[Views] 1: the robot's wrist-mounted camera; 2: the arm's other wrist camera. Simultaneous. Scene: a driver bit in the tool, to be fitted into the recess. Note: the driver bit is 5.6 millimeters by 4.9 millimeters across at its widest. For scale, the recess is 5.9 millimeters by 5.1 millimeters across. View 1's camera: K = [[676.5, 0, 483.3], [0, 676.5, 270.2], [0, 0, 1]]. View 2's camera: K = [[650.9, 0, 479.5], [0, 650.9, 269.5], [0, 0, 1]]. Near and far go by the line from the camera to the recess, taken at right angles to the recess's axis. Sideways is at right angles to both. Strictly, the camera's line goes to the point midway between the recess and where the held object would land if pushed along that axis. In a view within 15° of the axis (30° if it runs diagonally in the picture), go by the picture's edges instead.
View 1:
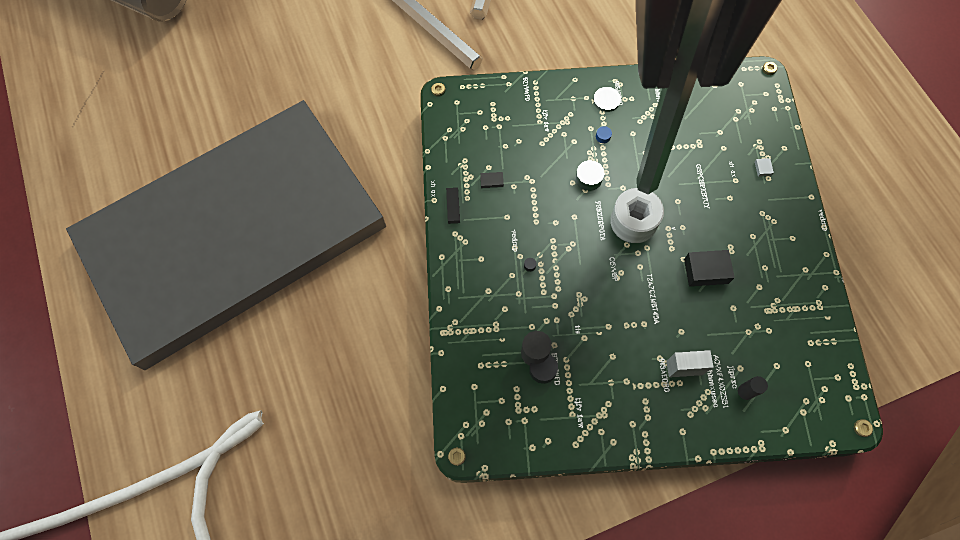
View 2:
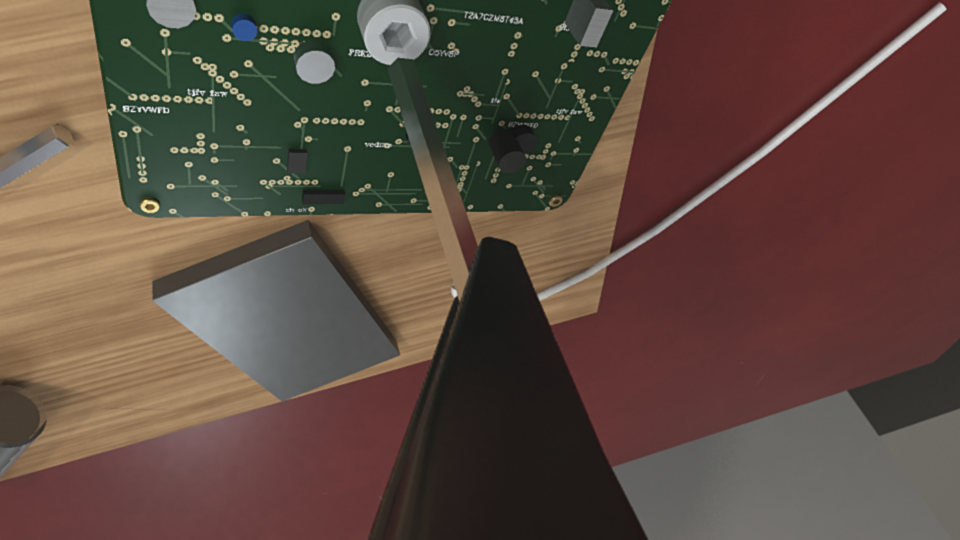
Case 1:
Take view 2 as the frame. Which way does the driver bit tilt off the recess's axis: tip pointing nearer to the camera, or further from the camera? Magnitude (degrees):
nearer, 3 degrees
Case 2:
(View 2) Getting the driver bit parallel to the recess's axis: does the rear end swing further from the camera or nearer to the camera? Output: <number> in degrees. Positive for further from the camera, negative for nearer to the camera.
-3
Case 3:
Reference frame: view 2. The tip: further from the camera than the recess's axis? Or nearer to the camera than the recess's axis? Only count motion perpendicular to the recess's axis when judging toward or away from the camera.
nearer
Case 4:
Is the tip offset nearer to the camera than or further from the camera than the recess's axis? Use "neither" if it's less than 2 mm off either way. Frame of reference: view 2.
neither
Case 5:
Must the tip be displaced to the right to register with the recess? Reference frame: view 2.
yes
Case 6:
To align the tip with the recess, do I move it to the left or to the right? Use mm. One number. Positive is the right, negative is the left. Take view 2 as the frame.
1.5
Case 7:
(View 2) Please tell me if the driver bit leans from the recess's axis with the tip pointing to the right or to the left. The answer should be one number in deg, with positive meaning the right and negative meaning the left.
2
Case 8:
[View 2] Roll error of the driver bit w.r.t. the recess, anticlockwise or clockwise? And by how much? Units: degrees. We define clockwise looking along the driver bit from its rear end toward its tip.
clockwise, 2 degrees
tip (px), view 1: (646, 185)
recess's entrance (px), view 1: (639, 208)
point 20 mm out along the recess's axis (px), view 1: (657, 171)
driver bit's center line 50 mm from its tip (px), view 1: (688, 53)
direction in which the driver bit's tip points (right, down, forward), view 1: [0.08, 0.35, 0.93]
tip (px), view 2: (401, 68)
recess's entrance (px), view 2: (398, 37)
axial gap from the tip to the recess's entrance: 10.1 mm
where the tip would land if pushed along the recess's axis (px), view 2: (389, 36)
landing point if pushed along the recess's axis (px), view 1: (638, 203)
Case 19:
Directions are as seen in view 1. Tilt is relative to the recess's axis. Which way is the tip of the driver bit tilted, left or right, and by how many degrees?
Right, 3 degrees
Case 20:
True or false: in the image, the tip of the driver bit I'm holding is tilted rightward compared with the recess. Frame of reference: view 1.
True
